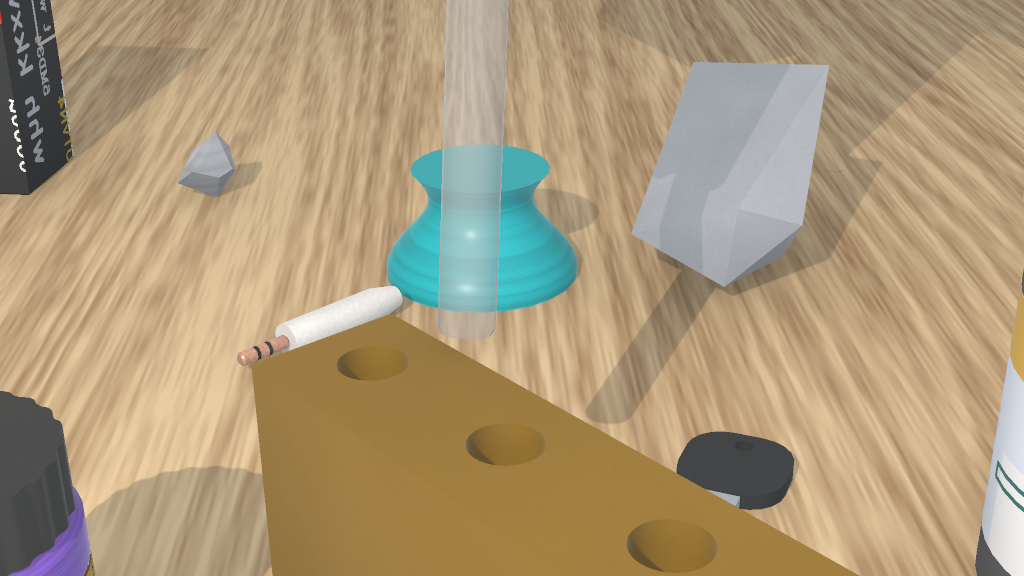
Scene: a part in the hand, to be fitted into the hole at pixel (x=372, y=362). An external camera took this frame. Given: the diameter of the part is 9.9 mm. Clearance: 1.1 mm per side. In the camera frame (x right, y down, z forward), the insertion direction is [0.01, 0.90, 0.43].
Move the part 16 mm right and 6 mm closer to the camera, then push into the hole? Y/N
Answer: No. That move goes the wrong way. Tilt the part's rear end 4° left and 12° closer to the camera, pivoting on its lower end. Shift the part 16 mm left and 6 mm closer to the camera. Then push it straight in.

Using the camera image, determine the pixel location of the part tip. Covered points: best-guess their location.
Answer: (466, 332)

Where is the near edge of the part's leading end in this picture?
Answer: (468, 339)

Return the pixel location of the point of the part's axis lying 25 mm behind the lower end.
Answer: (471, 187)

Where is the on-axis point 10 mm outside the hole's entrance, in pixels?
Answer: (369, 309)

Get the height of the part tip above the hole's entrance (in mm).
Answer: 2

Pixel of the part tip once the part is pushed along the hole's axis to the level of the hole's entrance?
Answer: (466, 343)

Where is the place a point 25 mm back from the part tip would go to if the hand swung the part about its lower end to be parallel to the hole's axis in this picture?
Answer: (463, 196)
